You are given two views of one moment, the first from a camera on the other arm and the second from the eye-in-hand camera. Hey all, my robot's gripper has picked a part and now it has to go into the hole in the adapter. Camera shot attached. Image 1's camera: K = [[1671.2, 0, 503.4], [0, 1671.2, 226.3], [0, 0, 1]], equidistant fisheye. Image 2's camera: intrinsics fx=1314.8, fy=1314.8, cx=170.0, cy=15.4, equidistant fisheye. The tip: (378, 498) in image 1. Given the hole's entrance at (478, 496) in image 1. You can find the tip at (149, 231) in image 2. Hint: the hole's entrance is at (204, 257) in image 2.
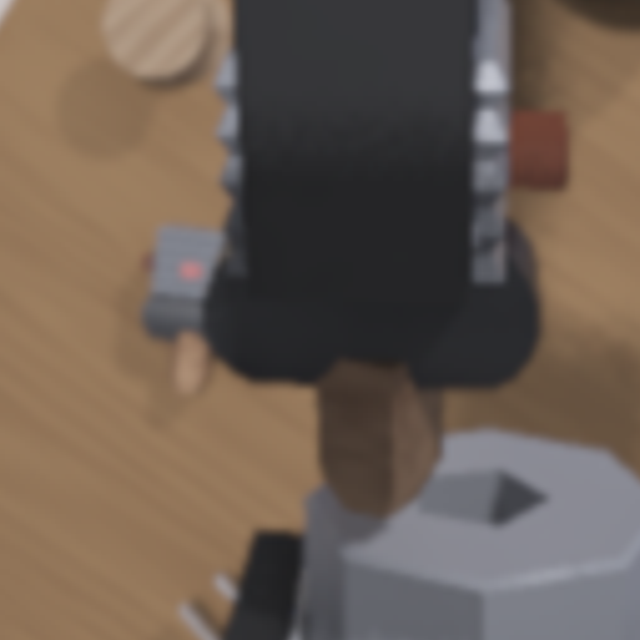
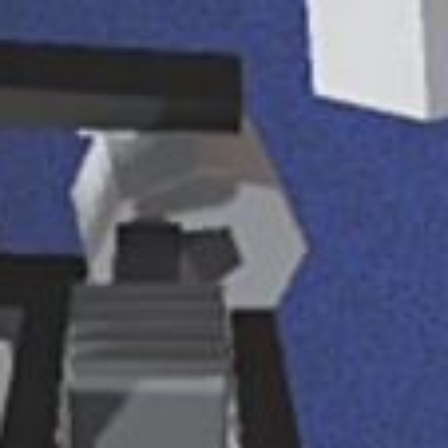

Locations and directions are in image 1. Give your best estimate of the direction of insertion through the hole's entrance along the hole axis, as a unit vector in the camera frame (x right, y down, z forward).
[-0.03, 0.96, 0.27]
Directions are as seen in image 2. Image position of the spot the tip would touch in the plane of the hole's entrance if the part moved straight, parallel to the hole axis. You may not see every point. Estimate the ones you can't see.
(144, 217)
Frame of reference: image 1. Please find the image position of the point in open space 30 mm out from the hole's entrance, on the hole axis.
(488, 164)
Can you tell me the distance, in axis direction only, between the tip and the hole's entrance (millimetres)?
3.5
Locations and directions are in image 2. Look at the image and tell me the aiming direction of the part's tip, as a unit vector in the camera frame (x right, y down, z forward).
[-0.01, -0.43, 0.90]
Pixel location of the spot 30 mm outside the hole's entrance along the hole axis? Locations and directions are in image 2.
(252, 394)
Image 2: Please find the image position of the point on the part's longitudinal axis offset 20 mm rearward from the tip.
(148, 321)
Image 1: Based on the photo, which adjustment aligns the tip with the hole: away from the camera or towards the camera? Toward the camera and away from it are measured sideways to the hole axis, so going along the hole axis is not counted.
Away
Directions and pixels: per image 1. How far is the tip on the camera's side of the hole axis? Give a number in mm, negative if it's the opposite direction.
8.4
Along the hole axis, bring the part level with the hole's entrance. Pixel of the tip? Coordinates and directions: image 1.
(378, 536)
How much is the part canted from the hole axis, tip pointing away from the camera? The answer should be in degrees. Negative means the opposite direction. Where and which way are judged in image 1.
10.0
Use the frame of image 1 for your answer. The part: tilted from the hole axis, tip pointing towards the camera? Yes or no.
No
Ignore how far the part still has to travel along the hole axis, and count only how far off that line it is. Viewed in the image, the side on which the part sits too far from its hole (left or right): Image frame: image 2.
Left
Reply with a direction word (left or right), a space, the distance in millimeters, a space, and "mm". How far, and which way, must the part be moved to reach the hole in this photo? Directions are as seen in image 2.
right 6.2 mm
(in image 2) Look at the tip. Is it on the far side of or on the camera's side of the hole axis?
Camera's side
